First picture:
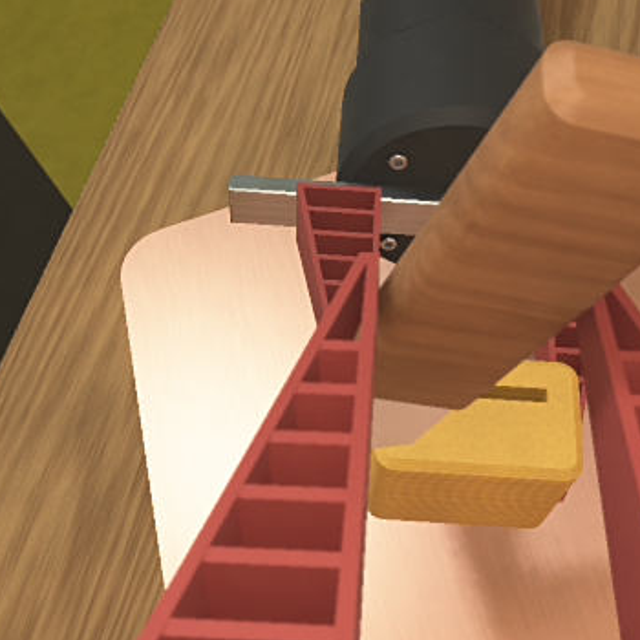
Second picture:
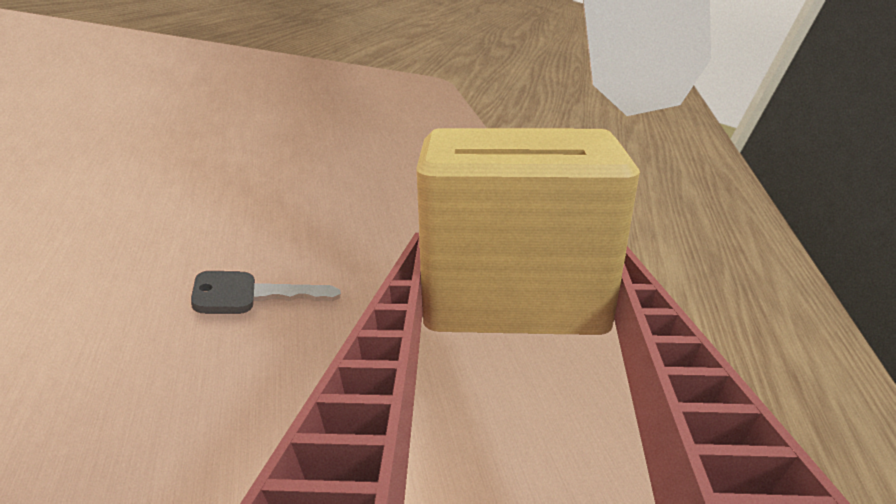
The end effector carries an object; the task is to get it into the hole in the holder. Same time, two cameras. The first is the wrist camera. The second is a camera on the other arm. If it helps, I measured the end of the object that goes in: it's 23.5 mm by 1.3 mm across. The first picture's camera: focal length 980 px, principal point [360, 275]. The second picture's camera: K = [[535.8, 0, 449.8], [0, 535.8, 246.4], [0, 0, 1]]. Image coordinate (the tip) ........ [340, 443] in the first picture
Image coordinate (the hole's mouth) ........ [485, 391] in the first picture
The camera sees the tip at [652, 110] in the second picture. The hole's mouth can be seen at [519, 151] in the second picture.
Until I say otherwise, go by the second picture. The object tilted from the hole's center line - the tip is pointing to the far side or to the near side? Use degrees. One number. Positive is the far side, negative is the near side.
-0.8

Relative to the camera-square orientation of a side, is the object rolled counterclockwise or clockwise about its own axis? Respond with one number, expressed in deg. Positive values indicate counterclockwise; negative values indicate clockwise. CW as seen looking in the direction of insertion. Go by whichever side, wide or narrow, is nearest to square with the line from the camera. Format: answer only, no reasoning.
14.9

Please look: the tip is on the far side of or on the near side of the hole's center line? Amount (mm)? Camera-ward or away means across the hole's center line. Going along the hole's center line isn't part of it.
Far side, 20 mm

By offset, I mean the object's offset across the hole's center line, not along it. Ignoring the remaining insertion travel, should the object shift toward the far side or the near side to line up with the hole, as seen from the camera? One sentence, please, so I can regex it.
It should shift toward the near side.

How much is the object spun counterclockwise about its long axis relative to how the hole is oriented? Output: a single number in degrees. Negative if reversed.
0.0

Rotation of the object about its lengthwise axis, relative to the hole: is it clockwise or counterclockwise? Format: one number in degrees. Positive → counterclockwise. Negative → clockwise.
0.0

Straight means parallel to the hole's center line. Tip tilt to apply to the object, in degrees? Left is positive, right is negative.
+12.9°

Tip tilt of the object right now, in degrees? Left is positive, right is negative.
-12.9°

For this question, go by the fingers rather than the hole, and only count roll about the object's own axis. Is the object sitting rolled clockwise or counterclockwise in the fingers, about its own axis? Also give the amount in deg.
Clockwise, 0.7°

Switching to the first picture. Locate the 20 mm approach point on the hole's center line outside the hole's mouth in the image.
[502, 350]

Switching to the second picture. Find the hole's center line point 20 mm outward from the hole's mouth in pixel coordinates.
[525, 42]

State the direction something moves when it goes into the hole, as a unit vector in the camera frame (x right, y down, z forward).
[0.01, 0.87, 0.49]

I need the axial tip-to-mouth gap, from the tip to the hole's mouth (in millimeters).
4 mm

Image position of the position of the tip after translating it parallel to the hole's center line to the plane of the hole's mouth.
[649, 130]

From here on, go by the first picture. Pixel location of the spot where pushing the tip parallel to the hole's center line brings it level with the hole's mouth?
[340, 451]

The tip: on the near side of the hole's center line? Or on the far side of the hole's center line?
Near side

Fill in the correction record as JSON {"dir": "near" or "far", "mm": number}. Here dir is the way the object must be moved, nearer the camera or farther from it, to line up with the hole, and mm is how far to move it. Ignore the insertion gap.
{"dir": "far", "mm": 21}
